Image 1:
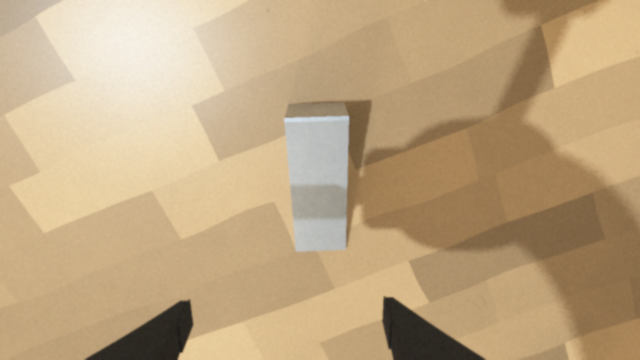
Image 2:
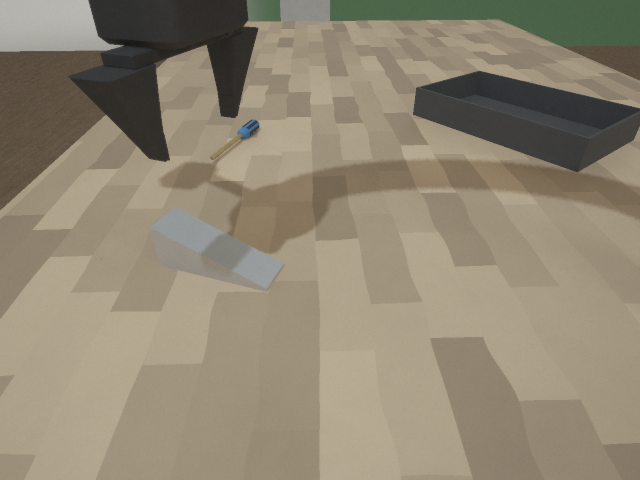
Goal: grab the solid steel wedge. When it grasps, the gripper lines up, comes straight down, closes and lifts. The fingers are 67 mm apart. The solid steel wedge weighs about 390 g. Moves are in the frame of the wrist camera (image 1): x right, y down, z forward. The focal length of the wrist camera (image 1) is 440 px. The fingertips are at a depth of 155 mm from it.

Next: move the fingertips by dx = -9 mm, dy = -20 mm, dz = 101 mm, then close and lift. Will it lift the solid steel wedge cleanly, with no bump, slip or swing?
No.

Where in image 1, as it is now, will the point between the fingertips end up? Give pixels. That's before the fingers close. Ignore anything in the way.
[284, 223]

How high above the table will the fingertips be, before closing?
7 mm

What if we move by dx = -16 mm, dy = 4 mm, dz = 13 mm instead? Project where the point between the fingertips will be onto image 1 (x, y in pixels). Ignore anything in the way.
[248, 311]

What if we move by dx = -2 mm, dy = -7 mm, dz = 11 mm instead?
[283, 282]

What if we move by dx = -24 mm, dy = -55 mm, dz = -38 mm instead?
[186, 145]

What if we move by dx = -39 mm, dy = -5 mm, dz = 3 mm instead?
[179, 294]
